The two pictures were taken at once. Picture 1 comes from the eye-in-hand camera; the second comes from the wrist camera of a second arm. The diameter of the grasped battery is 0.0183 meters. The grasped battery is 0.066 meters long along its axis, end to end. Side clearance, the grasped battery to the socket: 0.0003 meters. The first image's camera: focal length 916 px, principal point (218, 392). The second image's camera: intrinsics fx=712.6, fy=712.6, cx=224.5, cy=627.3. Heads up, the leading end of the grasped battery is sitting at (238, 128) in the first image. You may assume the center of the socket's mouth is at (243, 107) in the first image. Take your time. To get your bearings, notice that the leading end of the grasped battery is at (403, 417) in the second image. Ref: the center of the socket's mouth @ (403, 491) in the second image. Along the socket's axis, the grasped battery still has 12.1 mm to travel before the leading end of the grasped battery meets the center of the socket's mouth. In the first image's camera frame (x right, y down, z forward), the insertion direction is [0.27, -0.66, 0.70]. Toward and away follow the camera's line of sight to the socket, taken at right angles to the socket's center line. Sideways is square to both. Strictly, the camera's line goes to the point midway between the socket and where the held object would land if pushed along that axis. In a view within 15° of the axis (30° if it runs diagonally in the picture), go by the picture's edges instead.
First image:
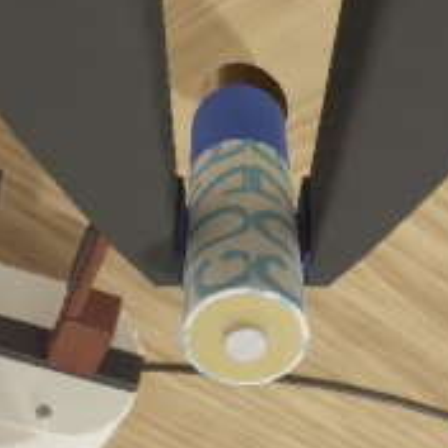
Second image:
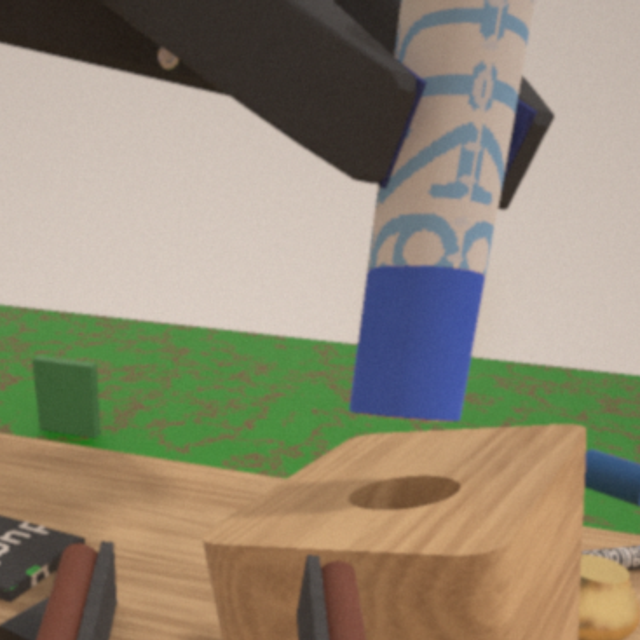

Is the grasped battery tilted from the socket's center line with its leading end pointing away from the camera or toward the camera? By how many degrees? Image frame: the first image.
8 degrees away
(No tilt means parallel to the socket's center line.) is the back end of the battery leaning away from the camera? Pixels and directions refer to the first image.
no
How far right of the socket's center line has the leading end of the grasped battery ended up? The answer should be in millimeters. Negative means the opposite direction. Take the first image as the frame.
1.2
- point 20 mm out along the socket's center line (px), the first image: (216, 153)
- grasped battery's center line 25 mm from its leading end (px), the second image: (428, 251)
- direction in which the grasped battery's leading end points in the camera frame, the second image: [-0.08, 0.94, 0.34]
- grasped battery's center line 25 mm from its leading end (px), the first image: (240, 194)
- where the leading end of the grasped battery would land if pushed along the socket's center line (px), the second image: (408, 487)
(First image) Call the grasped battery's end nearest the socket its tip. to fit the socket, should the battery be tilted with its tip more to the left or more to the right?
right
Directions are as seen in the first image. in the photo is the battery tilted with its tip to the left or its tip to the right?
left
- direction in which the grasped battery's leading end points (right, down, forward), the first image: [0.00, -0.68, 0.73]
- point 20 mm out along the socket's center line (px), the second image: (394, 371)
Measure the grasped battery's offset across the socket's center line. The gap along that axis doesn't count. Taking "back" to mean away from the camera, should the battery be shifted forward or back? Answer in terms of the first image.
back
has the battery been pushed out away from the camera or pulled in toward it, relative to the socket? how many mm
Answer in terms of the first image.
pulled in toward the camera, 2.4 mm
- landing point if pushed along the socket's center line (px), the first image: (253, 101)
